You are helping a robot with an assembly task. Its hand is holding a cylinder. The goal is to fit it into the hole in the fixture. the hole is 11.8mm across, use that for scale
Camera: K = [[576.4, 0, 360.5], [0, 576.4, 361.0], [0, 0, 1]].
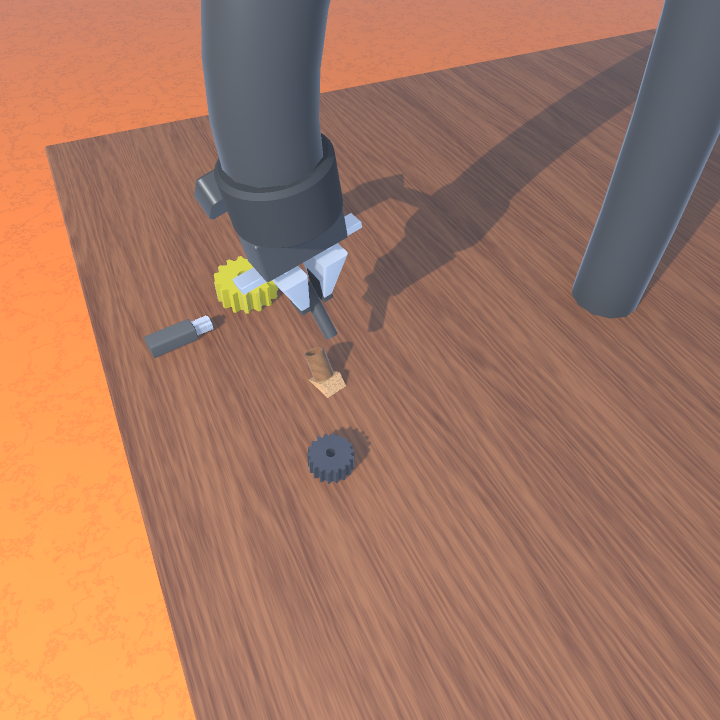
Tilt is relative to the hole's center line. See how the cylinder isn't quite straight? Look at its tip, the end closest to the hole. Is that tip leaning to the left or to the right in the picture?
Right

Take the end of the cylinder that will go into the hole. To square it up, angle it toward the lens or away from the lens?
Away from the lens

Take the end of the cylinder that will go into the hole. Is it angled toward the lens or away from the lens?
Toward the lens

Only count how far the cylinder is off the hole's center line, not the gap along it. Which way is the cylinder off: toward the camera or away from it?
Toward the camera, 9 mm.

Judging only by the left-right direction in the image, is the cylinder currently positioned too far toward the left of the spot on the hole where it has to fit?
No
